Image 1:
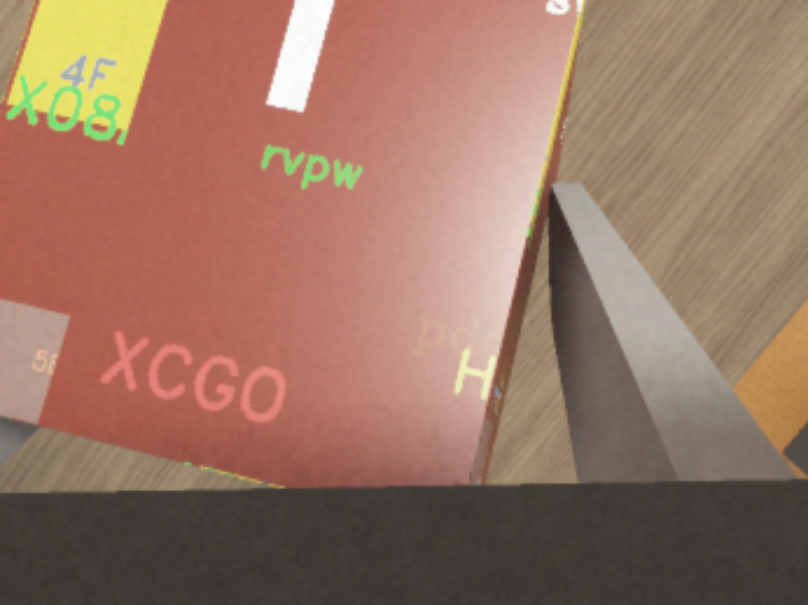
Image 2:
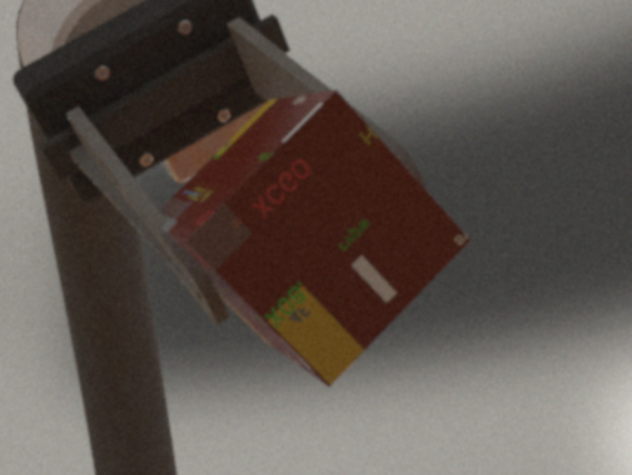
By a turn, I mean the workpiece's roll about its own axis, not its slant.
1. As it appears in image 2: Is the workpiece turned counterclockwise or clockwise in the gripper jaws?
counterclockwise
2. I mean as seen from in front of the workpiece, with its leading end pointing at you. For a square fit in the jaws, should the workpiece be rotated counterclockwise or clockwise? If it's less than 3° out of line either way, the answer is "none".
clockwise
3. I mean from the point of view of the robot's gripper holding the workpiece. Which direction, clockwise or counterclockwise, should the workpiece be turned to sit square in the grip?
counterclockwise
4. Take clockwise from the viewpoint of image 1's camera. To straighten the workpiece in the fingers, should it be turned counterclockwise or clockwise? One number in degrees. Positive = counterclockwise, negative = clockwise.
15
